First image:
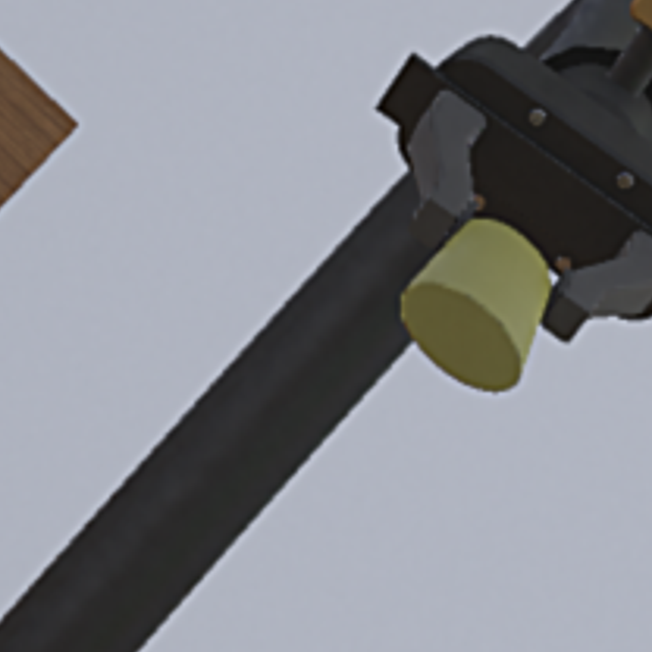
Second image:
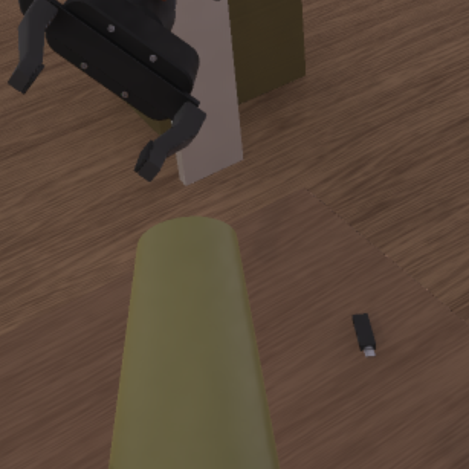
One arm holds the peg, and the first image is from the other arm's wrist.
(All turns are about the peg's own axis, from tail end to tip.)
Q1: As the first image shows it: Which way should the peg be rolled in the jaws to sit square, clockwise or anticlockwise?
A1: anticlockwise
